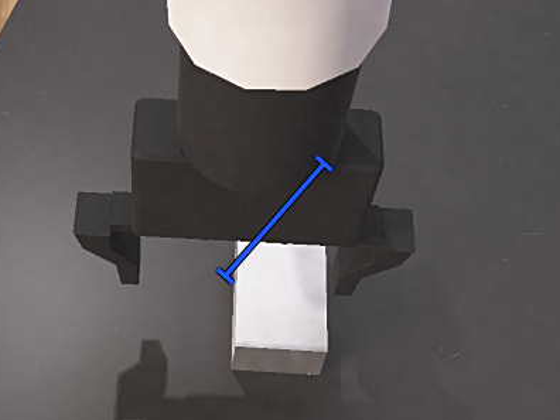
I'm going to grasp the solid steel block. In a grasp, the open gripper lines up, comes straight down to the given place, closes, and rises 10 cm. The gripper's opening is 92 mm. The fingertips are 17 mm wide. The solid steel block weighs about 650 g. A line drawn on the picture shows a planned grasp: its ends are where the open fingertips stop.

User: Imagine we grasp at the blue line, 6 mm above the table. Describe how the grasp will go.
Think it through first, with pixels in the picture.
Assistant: Open fingertips: (225, 276) and (324, 163)
Way in: a finger hits the solid steel block at (240, 265).
Answer: A finger hits the solid steel block on the way in.
